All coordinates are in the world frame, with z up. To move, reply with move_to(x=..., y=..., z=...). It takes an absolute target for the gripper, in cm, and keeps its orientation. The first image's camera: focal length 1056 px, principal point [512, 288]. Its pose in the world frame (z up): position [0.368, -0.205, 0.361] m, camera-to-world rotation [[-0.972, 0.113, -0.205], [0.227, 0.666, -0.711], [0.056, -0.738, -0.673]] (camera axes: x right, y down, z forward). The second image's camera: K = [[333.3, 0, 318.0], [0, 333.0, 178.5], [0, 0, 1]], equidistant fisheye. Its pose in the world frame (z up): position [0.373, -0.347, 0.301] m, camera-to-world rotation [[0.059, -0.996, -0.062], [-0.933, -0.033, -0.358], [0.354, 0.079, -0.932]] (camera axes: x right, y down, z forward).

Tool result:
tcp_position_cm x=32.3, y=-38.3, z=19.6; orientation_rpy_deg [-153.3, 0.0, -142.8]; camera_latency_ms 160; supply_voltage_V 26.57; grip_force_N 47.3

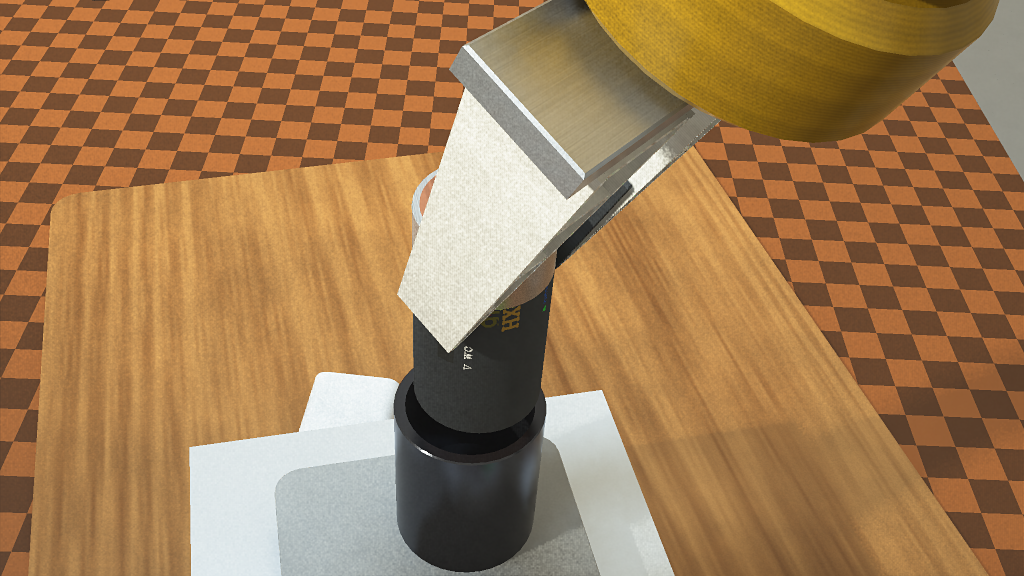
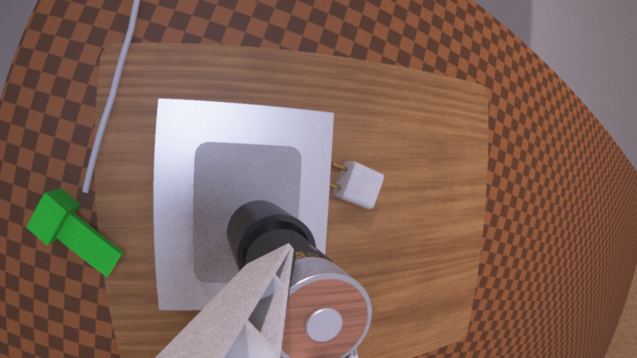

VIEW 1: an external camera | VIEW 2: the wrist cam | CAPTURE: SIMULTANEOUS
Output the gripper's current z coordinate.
19.6
